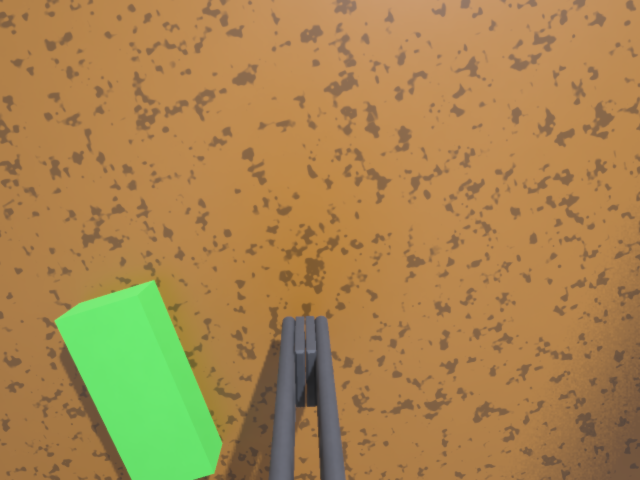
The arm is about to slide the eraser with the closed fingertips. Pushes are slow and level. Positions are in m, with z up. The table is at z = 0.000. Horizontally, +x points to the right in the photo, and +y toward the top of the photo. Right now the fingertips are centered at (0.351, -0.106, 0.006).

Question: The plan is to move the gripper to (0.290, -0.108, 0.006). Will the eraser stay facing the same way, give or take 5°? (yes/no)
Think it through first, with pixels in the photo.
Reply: The push goes from (305, 341) to (64, 350).
In the photo, it goes mostly left.
The center of mass is at (146, 388).
The push's line passes above the center of mass.
Pushing left, above the center of mass, turns it counterclockwise.
Answer: no

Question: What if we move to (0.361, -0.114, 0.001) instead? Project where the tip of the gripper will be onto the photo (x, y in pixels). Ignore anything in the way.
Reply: (339, 357)

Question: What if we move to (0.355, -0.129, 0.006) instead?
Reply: (318, 418)

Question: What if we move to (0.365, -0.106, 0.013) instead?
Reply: (359, 351)

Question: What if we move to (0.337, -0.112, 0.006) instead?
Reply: (250, 364)

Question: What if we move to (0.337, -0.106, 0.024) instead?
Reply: (239, 378)
